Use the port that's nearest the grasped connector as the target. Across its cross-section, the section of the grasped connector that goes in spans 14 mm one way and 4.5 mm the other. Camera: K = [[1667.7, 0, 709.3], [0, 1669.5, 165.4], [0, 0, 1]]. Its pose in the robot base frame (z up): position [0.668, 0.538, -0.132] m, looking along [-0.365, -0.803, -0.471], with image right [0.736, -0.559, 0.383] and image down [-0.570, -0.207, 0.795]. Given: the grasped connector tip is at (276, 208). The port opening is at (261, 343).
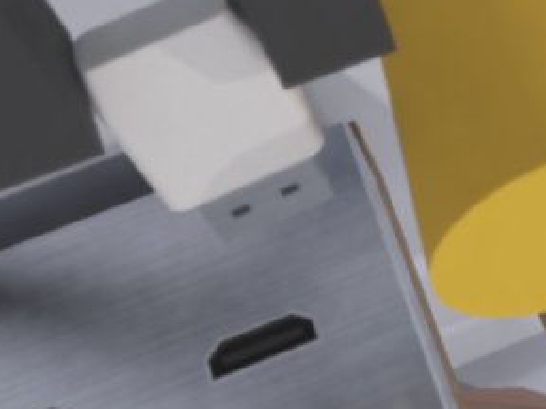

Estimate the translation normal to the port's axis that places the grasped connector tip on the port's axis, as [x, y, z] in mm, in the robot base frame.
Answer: [-9.4, 6.1, 0.7]
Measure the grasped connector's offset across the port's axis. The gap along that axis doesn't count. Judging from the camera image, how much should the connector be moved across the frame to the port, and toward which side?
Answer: 10.1 mm toward the left
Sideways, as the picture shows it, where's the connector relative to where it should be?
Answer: Too far right
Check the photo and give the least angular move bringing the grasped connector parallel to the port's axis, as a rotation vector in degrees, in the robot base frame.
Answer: [9, -6, -4]
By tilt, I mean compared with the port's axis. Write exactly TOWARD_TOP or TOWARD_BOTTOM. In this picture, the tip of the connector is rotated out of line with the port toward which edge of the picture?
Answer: TOWARD_BOTTOM
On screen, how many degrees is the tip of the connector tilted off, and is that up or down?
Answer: 9°, down
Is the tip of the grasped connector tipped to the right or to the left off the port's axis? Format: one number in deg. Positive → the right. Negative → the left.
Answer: 8
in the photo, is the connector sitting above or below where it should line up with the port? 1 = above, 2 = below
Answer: 1
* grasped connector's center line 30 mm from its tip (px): (161, 42)
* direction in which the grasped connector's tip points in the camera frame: [0.20, 0.60, 0.77]
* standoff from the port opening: 29.0 mm
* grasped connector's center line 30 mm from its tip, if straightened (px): (192, 73)
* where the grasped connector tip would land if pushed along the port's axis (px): (339, 307)
